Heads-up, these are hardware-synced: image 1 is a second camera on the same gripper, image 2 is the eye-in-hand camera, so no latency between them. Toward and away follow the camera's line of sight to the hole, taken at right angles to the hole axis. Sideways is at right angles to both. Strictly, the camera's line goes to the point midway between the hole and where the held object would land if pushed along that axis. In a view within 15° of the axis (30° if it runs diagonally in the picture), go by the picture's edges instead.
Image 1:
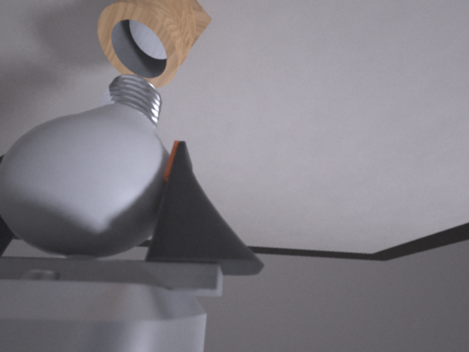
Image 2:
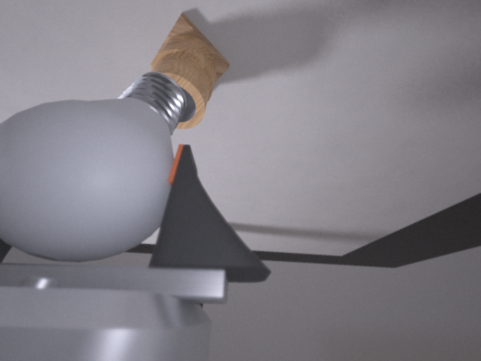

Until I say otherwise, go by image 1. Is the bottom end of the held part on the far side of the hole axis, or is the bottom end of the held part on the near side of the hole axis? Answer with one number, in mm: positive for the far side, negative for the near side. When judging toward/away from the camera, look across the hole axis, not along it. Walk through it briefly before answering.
Image 1: leading end at x=137, y=96, hole at x=140, y=52
Image 2: leading end at x=163, y=96, hole at x=174, y=104
Let g be the gap along the axis, d the offset away from image 1's camera, and s the offset to the right in image 1
s ≈ 9.8 mm
In image 1 it looks 18.3 mm out along the axis: 0.52 g + 0.85 d - 0.06 s = 18.3
In image 2 it looks -1.4 mm out along the axis: 0.61 g - 0.77 d - 0.21 s = -1.4
Solving: g = 16.4 mm, d = 12.2 mm
Answer: 12.2
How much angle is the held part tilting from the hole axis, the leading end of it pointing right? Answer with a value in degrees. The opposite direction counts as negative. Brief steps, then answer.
Leading end at x=137, y=96
50 mm back along its center line: x=111, y=169
If it were straight, that would be at x=94, y=167
The difference has a component of 15.0 px right
At about 3.01 px/mm, that's 15.0 / 3.01 = 5.0 mm
Its back end leans asin(5.0 / 50) = 6° that way, so its leading end points left
Answer: -6
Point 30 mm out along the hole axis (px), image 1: x=117, y=80
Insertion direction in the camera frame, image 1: [0.03, -0.81, 0.58]
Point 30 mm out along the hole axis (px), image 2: x=161, y=135
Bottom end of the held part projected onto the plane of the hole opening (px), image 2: x=171, y=80
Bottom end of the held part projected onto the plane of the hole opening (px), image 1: x=146, y=81
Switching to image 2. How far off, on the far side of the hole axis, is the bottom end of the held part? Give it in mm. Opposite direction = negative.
-14.0
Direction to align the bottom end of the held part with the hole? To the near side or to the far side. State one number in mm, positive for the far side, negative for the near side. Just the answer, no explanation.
14.0
